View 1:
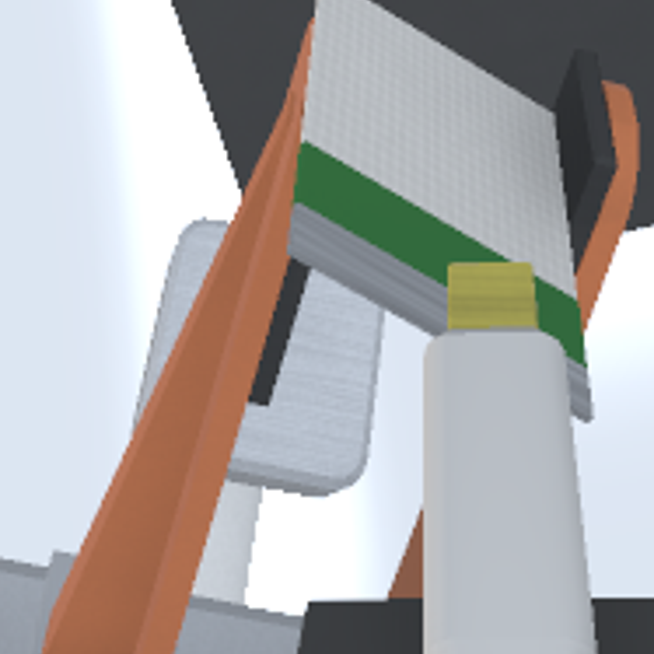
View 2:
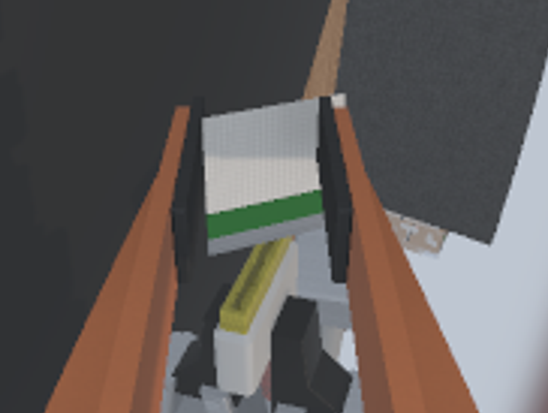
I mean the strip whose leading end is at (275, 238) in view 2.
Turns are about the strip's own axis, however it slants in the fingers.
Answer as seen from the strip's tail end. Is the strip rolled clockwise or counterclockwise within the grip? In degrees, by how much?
Counterclockwise, 22 degrees
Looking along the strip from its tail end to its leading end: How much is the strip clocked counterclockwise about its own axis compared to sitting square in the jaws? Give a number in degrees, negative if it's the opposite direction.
+22
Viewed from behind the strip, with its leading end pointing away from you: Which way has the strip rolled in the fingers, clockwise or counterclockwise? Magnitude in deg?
Counterclockwise, 22 degrees
